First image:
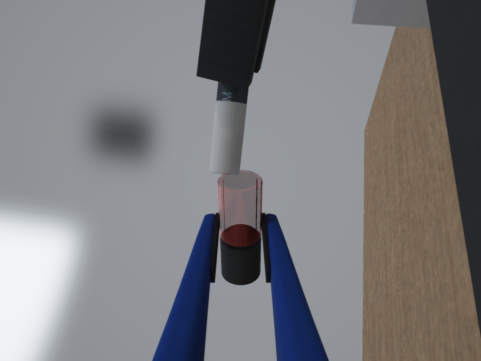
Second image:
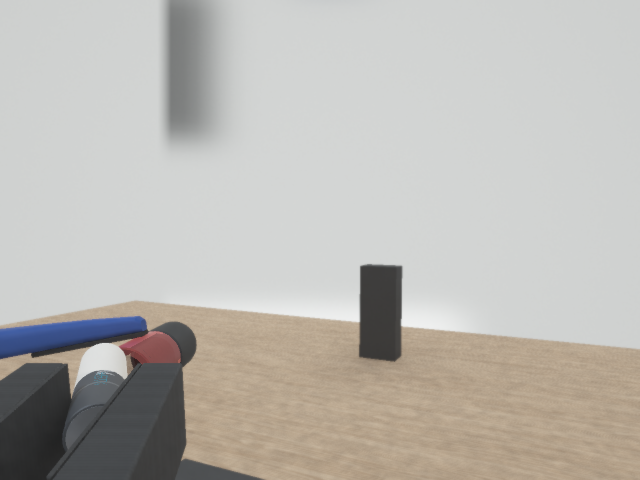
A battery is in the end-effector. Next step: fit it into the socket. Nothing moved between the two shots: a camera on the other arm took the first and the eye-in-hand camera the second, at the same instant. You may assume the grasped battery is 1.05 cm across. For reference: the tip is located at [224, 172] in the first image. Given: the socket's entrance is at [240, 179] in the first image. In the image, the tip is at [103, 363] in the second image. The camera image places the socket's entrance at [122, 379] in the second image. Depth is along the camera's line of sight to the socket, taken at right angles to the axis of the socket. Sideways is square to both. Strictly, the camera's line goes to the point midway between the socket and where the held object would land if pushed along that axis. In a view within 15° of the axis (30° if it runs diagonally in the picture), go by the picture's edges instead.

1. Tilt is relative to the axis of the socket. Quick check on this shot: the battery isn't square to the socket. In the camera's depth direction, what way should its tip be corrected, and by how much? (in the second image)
Toward the camera, 18.7°

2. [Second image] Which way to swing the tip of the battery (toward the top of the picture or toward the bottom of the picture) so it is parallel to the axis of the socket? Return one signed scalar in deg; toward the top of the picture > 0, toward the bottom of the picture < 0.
-13.8

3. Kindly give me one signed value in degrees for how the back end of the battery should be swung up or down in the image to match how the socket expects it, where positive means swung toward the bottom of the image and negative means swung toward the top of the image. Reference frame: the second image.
-13.8°

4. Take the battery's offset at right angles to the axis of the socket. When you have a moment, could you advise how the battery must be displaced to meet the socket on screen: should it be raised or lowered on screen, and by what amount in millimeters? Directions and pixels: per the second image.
Lowered, 6 mm

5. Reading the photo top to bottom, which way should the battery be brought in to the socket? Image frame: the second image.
Toward the bottom

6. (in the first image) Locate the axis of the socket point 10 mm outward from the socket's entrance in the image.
[239, 154]

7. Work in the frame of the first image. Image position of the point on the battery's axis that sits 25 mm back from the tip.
[231, 100]

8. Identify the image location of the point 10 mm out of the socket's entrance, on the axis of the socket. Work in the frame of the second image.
[105, 390]

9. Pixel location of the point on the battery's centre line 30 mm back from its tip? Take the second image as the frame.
[100, 405]

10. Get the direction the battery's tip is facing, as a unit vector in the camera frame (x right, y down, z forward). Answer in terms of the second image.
[-0.37, -0.03, 0.93]

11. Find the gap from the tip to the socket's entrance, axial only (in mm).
4 mm

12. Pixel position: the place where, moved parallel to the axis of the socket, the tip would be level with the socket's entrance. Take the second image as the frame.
[110, 359]

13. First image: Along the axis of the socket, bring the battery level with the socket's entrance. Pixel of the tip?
[224, 183]

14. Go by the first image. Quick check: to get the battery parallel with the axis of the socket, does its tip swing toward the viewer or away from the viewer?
away

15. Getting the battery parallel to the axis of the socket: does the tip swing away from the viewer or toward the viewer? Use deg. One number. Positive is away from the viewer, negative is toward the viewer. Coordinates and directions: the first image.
22.0

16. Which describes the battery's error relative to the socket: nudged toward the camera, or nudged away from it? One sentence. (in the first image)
It's nudged toward the camera.

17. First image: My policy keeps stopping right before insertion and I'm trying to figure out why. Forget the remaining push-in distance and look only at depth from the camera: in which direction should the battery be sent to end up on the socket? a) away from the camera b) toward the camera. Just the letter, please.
a
